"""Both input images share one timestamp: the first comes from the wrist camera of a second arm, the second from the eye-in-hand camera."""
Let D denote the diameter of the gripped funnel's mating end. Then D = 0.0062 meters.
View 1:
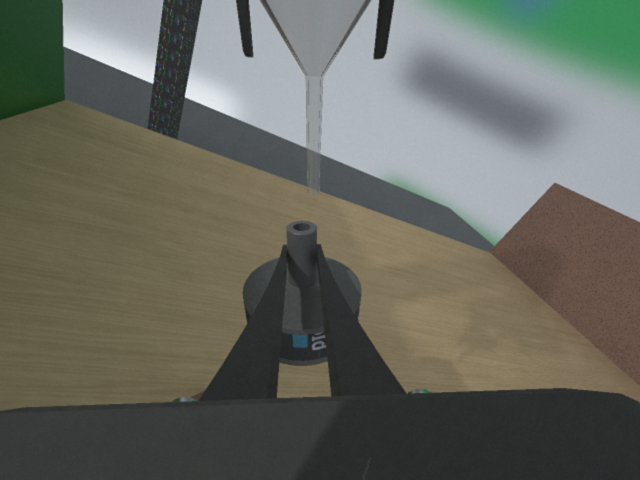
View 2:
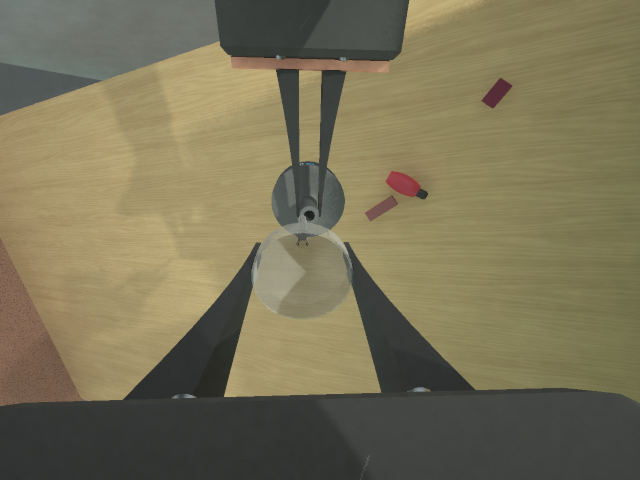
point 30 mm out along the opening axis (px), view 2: (310, 230)
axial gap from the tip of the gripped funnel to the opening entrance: 17.4 mm
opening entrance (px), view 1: (301, 226)
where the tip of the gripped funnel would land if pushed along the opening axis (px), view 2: (302, 210)
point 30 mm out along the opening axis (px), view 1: (300, 161)
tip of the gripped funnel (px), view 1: (313, 193)
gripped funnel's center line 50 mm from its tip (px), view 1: (314, 49)
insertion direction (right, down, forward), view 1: [-0.01, 0.86, 0.51]
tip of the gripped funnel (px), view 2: (302, 218)
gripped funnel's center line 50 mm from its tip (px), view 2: (302, 250)
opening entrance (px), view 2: (309, 215)
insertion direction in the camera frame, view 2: [-0.04, -0.42, 0.91]
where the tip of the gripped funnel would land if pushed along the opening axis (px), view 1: (312, 230)

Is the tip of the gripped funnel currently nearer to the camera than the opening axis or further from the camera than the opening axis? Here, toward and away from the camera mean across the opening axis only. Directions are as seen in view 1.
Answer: nearer
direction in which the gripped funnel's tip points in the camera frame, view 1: [-0.01, 0.86, 0.51]
